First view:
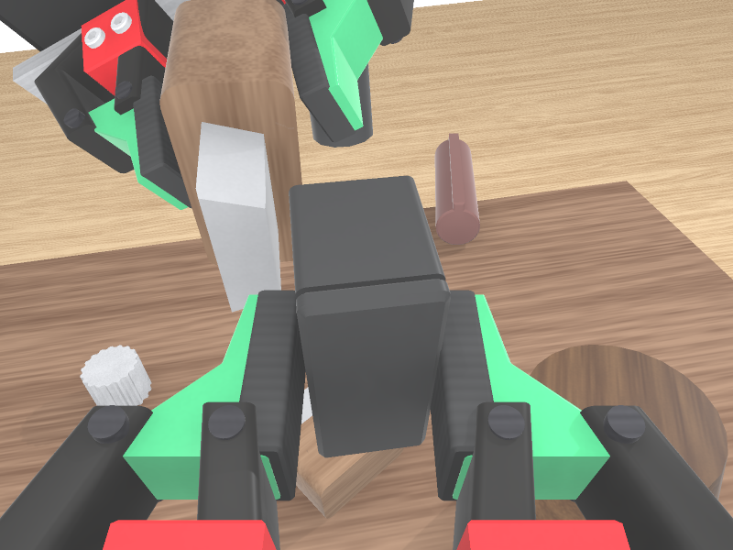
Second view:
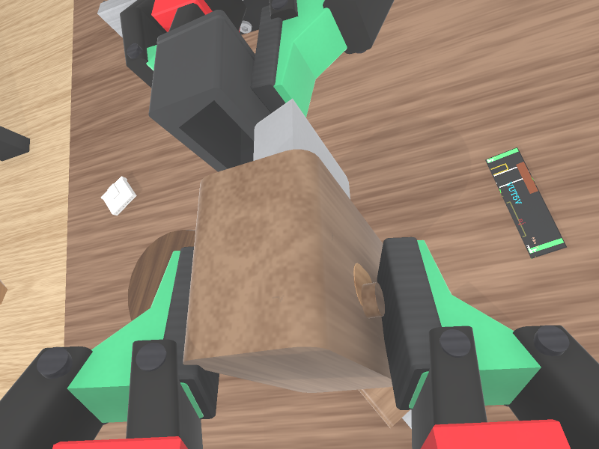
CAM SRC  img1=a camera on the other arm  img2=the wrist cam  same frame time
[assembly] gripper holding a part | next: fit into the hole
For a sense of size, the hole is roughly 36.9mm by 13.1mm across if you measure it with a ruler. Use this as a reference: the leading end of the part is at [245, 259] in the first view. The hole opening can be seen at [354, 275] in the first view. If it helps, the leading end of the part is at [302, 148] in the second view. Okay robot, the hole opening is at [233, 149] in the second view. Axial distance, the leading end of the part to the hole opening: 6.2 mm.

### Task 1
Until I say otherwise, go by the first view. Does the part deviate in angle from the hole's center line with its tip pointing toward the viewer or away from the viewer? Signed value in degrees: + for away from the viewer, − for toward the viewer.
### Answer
+3
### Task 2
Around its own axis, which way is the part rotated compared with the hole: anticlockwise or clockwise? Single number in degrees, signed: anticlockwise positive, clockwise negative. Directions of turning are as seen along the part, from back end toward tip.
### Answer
+1
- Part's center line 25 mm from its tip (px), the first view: [245, 172]
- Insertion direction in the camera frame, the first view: [0.14, 0.73, -0.66]
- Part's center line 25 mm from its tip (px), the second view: [305, 242]
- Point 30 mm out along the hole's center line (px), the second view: [231, 257]
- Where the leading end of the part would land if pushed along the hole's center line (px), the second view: [301, 126]
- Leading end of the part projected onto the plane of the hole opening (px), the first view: [244, 284]
